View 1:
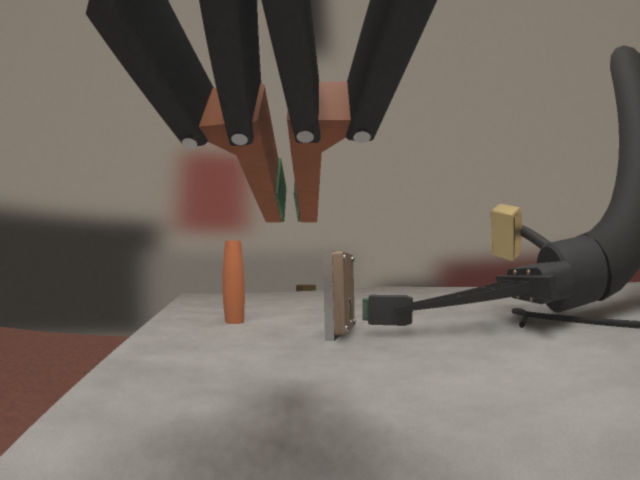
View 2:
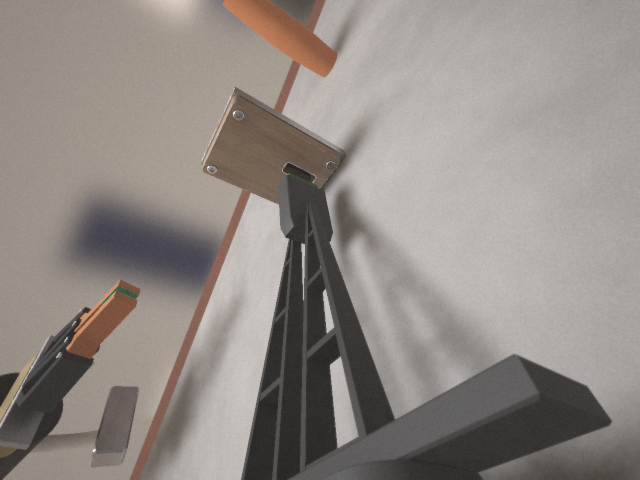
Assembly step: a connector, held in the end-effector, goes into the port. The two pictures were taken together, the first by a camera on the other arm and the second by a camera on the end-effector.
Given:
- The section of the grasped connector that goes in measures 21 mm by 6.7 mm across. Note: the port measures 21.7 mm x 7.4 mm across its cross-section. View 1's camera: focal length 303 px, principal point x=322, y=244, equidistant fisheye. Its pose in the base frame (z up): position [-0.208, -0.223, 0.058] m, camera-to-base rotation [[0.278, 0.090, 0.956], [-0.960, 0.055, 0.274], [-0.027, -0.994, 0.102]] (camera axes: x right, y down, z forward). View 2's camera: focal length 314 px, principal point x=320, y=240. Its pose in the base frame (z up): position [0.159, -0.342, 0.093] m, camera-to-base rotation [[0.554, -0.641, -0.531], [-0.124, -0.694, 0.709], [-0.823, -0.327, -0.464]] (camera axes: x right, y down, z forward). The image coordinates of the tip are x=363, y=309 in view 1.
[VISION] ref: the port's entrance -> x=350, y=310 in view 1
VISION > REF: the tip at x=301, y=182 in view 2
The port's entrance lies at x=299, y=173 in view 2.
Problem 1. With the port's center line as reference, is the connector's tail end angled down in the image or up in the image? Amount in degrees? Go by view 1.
down, 3°

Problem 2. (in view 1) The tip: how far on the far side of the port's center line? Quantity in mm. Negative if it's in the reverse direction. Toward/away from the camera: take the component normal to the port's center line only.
1.0

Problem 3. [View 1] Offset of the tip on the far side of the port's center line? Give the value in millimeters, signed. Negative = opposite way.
1.0

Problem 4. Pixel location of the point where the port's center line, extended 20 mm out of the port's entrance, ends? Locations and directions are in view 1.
x=371, y=309

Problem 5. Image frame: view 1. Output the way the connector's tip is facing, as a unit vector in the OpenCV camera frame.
[-0.94, 0.02, 0.34]

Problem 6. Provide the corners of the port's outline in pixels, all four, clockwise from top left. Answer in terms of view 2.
x=287, y=162, x=316, y=176, x=310, y=185, x=281, y=171

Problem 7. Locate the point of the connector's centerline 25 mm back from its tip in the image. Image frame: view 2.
x=304, y=210

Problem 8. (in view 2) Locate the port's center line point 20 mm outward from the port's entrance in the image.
x=302, y=192

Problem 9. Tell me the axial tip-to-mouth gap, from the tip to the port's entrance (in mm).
11.8 mm

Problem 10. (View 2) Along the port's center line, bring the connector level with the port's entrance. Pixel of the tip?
x=299, y=172

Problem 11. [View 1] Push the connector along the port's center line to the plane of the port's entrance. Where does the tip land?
x=350, y=309
